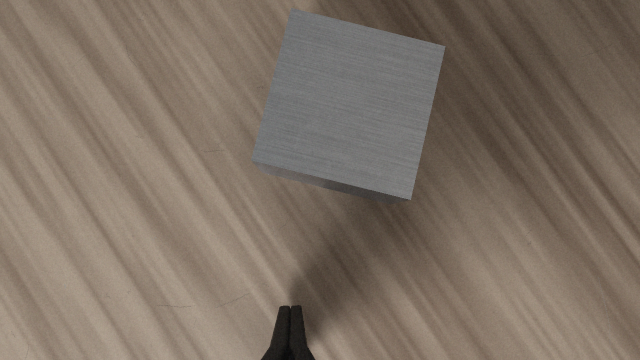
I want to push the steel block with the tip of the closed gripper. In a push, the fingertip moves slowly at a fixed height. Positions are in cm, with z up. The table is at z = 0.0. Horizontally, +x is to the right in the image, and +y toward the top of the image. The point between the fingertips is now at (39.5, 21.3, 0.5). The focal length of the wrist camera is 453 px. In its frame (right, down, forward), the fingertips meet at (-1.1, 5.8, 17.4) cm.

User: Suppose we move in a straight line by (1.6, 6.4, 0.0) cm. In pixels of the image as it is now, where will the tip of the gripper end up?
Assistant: (333, 166)

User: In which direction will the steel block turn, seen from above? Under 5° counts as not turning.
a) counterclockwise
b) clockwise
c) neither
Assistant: c

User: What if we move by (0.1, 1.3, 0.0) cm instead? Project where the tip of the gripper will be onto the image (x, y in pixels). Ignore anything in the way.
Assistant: (293, 298)

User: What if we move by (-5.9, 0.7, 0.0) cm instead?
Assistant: (136, 313)
